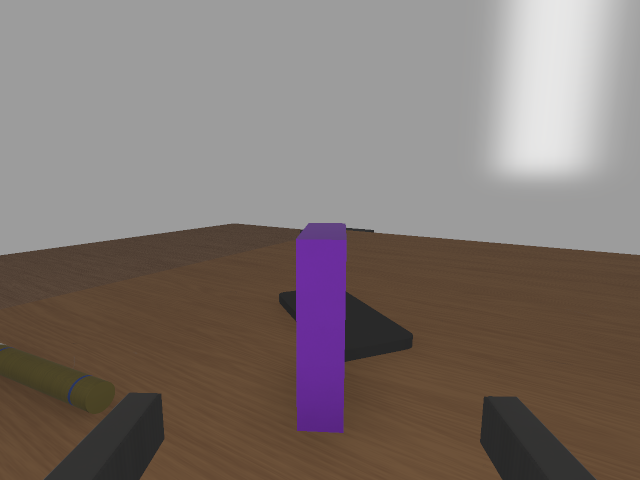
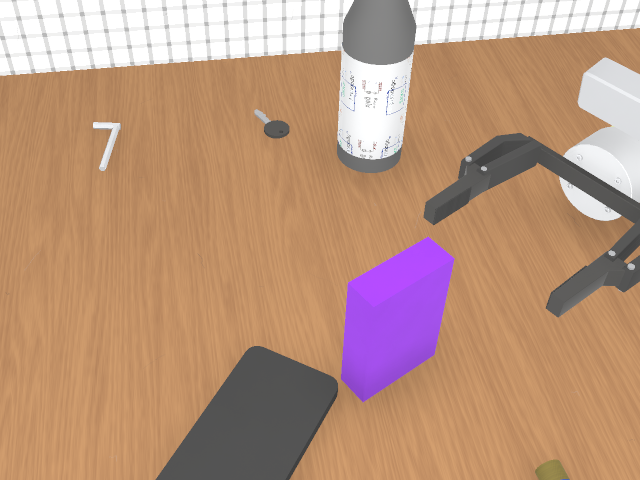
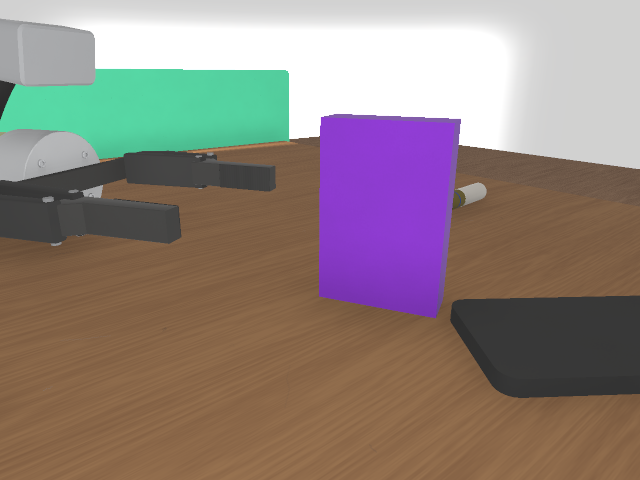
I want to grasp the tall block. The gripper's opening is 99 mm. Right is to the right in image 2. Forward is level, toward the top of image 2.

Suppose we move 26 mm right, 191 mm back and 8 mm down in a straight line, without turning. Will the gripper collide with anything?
No.
